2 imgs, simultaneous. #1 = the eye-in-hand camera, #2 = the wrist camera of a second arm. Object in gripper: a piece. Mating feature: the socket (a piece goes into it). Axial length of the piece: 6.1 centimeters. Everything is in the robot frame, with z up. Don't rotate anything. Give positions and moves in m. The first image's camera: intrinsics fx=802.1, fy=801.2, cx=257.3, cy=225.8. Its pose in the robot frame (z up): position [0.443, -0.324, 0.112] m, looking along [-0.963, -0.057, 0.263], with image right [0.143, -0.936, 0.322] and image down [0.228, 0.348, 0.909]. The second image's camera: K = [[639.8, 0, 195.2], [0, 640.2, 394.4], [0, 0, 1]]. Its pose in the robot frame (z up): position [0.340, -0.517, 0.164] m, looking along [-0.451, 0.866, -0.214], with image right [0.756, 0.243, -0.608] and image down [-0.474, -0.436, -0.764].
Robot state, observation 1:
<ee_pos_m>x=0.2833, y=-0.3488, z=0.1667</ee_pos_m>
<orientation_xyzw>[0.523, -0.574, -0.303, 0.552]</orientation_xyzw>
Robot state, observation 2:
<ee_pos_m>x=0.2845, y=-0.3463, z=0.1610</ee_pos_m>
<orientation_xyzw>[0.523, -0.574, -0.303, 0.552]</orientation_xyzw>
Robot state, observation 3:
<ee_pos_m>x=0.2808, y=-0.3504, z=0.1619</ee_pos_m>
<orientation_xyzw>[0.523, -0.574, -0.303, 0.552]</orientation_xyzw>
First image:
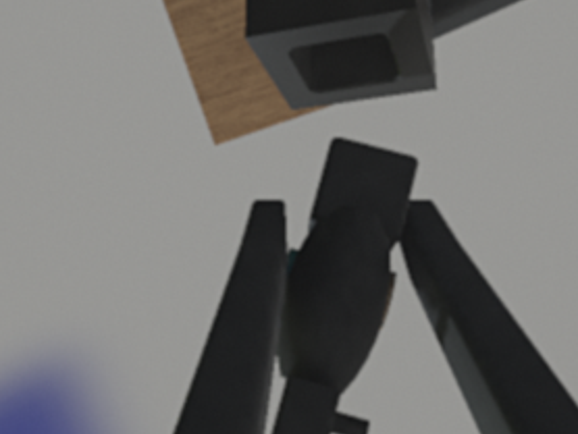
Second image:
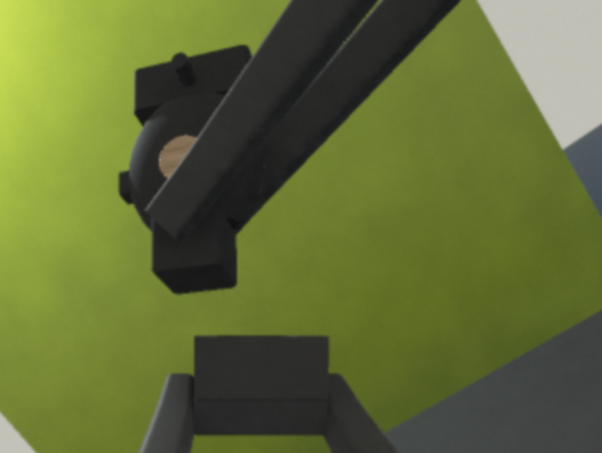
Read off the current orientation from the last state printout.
[0.523, -0.574, -0.303, 0.552]

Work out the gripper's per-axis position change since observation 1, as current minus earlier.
x=-0.0025, y=-0.0016, z=-0.0048
